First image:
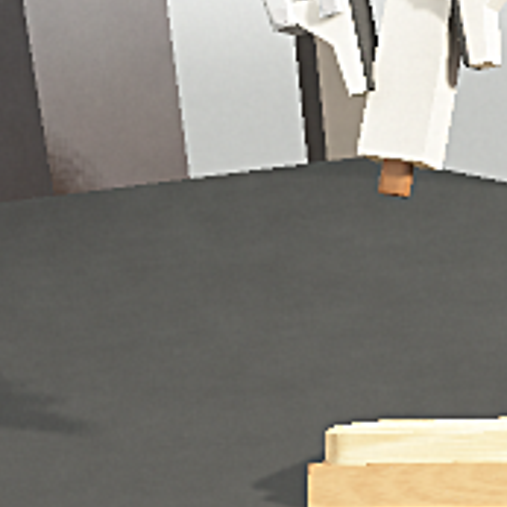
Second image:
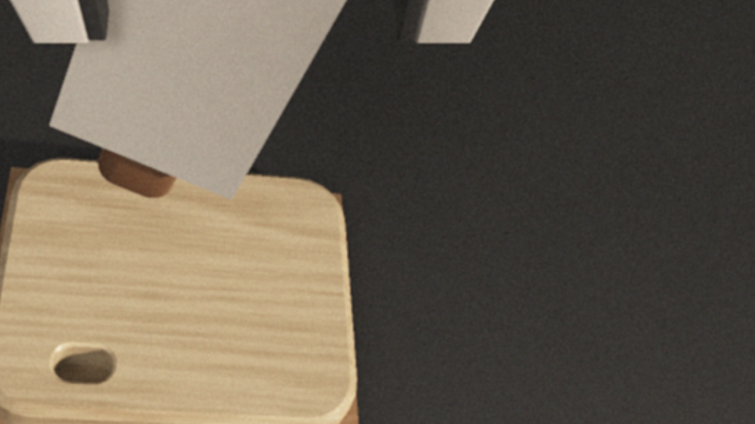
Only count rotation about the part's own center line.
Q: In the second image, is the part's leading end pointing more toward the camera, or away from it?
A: Away

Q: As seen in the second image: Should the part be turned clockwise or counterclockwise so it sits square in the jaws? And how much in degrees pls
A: Counterclockwise, 12°

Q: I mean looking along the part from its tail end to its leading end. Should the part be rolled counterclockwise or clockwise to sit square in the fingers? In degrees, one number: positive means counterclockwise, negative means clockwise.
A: 12
